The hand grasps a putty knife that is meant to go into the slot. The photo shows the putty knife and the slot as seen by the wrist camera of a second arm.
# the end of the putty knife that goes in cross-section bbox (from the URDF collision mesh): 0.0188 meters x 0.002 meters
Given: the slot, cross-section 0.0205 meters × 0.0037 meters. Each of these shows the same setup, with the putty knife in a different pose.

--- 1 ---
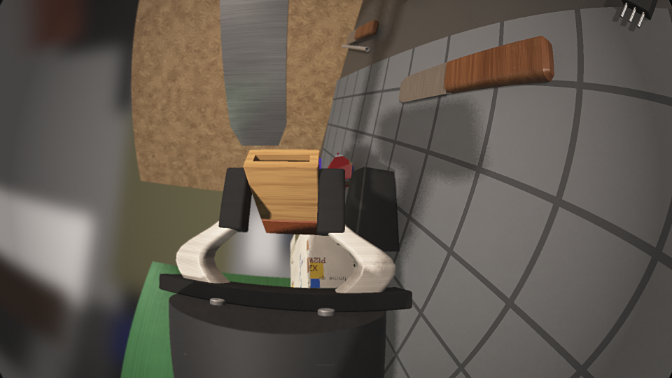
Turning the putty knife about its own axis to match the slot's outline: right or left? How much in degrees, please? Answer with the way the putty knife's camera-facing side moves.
5 degrees left
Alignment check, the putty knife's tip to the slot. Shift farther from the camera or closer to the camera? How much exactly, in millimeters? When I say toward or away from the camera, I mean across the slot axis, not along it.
2 mm closer
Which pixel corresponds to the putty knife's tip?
(260, 144)
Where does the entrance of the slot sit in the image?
(281, 158)
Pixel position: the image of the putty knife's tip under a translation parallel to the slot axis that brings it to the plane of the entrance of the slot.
(263, 157)
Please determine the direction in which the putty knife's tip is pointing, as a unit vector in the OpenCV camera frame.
[-0.09, 0.74, 0.67]

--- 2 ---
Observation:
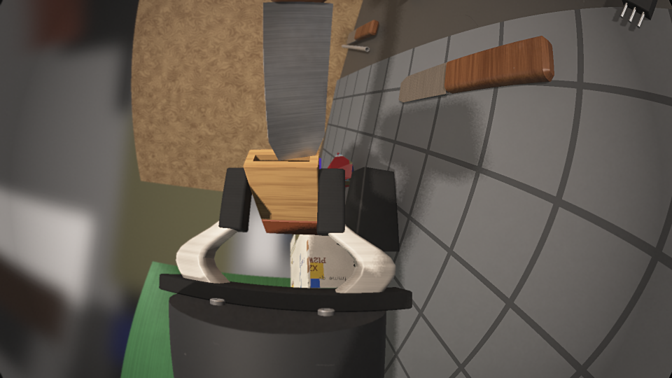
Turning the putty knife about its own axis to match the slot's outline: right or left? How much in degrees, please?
19 degrees left
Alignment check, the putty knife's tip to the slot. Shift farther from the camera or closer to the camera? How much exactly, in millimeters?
2 mm farther
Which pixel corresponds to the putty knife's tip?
(296, 157)
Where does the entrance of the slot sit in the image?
(281, 158)
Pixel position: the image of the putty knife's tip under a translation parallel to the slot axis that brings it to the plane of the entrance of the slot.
(297, 158)
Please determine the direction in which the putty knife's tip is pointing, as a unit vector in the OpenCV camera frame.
[-0.07, 0.76, 0.65]

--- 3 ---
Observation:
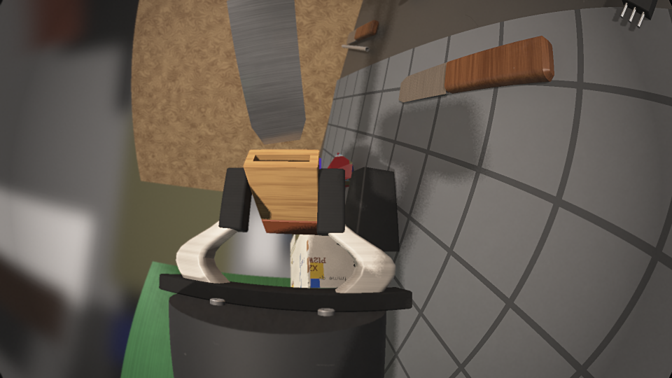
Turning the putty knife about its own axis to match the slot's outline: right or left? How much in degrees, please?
9 degrees left
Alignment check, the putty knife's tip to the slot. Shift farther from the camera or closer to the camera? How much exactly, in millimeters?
5 mm closer
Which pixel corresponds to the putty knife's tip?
(282, 141)
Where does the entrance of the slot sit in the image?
(281, 158)
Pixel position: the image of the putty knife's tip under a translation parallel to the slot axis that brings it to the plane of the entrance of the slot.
(283, 149)
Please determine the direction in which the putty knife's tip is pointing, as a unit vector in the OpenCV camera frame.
[0.03, 0.72, 0.69]

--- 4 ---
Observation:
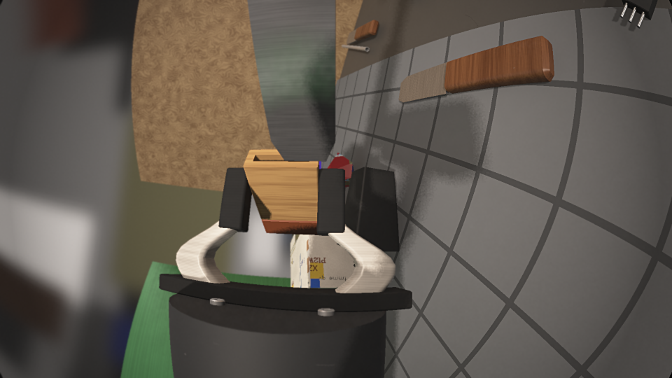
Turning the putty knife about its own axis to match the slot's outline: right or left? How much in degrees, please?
3 degrees right
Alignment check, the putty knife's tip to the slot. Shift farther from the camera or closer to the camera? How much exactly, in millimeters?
10 mm farther
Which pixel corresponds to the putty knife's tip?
(305, 159)
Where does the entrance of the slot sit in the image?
(281, 158)
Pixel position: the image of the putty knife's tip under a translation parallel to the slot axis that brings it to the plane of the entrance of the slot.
(306, 173)
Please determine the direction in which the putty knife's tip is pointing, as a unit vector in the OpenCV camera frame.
[0.00, 0.66, 0.75]

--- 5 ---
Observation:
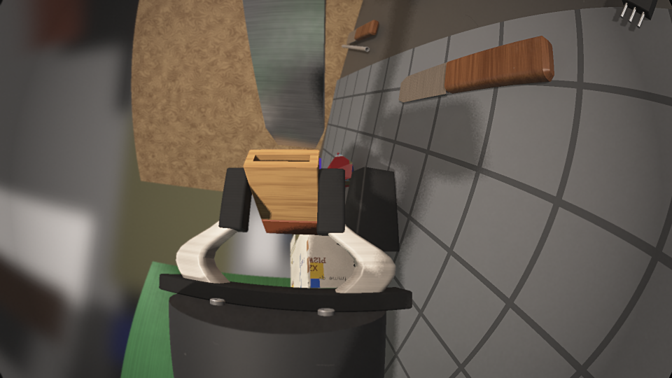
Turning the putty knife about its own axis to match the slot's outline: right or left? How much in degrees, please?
7 degrees right
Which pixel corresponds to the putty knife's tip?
(296, 145)
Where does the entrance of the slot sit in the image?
(281, 158)
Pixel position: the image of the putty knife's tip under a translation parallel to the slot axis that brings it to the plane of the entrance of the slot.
(297, 157)
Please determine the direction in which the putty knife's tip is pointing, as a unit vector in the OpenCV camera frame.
[-0.04, 0.57, 0.82]

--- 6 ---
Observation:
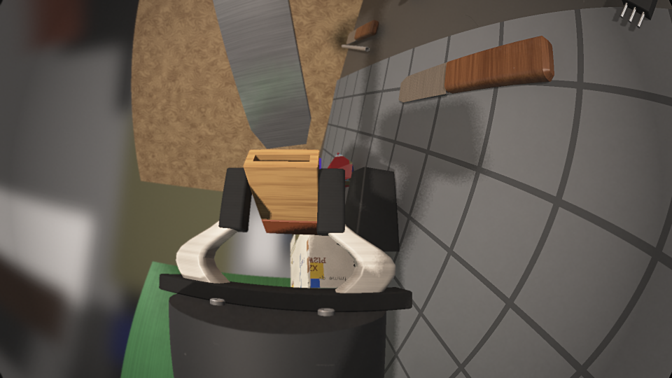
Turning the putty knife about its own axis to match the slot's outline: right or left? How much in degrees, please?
0 degrees
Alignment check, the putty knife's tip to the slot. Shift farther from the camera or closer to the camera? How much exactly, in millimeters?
5 mm farther
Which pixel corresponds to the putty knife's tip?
(286, 145)
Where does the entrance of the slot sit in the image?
(281, 158)
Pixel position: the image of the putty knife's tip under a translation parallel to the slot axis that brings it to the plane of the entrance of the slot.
(289, 165)
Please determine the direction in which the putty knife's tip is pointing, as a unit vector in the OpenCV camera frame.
[0.12, 0.72, 0.69]

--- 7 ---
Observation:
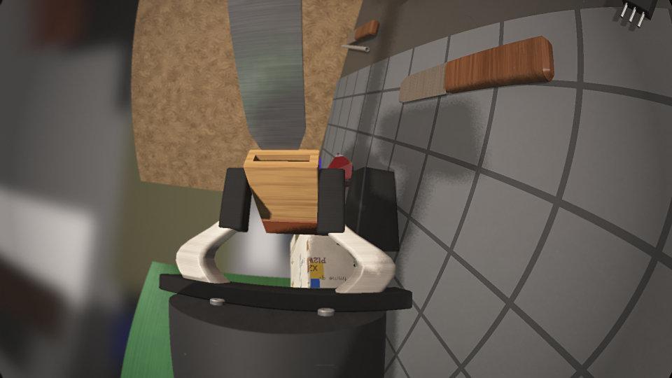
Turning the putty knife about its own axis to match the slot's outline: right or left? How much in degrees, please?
0 degrees
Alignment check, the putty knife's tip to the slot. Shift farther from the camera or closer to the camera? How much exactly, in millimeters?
0 mm
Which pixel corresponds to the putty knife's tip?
(279, 149)
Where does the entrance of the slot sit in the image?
(281, 158)
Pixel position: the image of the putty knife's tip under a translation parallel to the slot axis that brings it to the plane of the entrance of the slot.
(281, 158)
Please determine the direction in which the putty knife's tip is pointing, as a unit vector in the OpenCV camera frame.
[-0.03, 0.67, 0.74]

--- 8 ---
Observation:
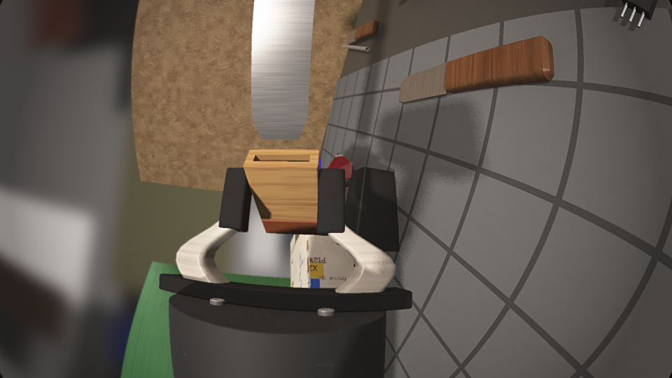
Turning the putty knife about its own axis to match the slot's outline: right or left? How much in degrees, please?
4 degrees left
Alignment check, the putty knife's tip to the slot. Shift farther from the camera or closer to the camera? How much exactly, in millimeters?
2 mm closer
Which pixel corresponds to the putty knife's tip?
(280, 138)
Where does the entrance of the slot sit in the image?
(281, 158)
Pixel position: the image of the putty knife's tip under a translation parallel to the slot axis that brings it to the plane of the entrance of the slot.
(282, 154)
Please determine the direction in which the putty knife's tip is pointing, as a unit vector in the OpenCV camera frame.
[-0.07, 0.88, 0.47]
